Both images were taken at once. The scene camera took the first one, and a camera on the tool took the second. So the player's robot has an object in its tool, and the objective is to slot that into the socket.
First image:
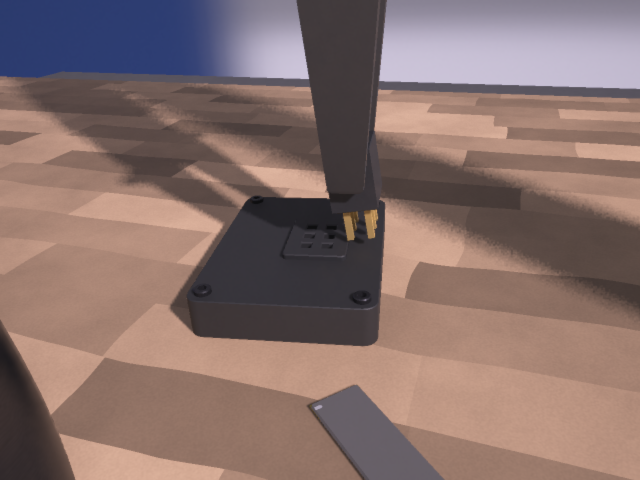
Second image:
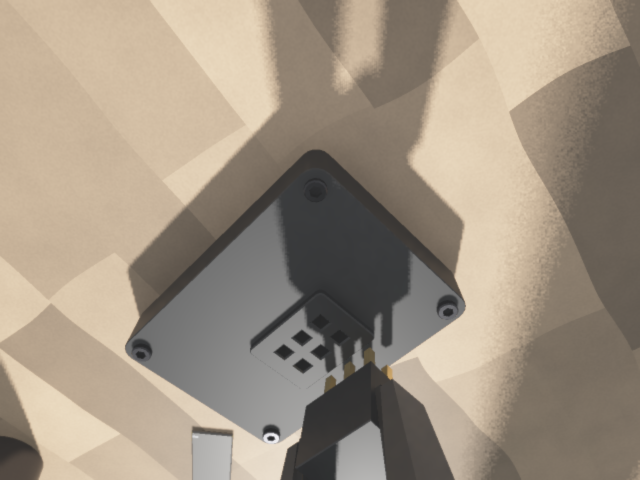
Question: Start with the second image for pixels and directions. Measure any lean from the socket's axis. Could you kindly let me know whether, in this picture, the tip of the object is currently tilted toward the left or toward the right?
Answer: The tip is tilted toward the right.

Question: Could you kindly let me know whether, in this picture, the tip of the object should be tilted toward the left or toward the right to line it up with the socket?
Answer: The tip should be tilted toward the left.

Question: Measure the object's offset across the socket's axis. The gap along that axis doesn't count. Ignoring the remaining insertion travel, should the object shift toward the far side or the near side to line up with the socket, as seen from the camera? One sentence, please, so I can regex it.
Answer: It should shift toward the near side.

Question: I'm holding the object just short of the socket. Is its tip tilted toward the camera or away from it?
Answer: Away from the camera.

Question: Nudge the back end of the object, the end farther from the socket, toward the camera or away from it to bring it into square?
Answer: Away from it

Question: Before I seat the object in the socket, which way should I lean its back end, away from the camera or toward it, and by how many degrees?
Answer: Away from the camera, by 7.1 degrees.

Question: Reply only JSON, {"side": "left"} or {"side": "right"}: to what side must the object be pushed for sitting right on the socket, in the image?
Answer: {"side": "left"}

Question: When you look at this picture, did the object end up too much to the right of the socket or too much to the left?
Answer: right
